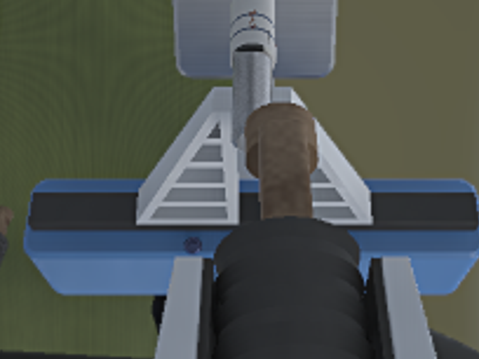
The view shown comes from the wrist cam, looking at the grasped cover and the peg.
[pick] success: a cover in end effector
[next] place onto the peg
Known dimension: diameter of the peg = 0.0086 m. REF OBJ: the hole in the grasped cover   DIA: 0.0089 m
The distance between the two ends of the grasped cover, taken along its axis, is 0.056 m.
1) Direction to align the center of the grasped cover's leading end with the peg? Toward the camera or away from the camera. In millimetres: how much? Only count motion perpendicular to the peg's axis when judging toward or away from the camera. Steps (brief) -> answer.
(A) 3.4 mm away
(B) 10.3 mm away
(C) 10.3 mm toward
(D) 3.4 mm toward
Leading end at (280, 125), peg at (251, 142)
Gap along the axis ≈ 5.1 mm
Pushed straight on, it lands at (279, 106)
Its miss has a component of 35.9 px toward the camera
Scale that way ≈ 3.49 px/mm
Offset = 35.9 / 3.49 = 10.3 mm
Answer: B
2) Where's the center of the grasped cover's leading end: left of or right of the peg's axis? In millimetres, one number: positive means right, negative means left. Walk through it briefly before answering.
Leading end at (280, 125), peg at (251, 142)
Gap along the axis ≈ 5.1 mm
Pushed straight on, it lands at (279, 106)
Its miss has a component of 28.1 px right
Scale that way ≈ 5.05 px/mm
Offset = 28.1 / 5.05 = 5.6 mm
Answer: 5.6
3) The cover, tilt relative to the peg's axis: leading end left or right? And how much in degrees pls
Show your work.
Leading end at (280, 125)
30 mm back along its center line: (287, 260)
If it were straight, that would be at (283, 260)
The difference has a component of 3.5 px right
At about 6.2 px/mm, that's 3.5 / 6.2 = 0.6 mm
Its tail end leans asin(0.6 / 30) = 1° that way, so its leading end points left
Answer: left, 1°
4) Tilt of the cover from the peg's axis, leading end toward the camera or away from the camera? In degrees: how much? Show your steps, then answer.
If it were straight, the cover would be seen about 46° from end-on
It's seen about 46° from end-on
Its tail end leans 46 - 46 = 0°
Answer: 0°
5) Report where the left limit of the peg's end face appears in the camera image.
(236, 142)
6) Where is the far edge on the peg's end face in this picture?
(252, 153)
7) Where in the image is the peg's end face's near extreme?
(251, 132)
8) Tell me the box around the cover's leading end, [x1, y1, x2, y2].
[245, 100, 315, 149]
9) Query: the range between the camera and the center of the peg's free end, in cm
15.0 cm
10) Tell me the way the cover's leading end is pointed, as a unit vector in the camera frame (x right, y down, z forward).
[-0.02, -0.75, 0.66]
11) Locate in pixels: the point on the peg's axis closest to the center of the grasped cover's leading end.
(251, 161)
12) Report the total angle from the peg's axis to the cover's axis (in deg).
1°
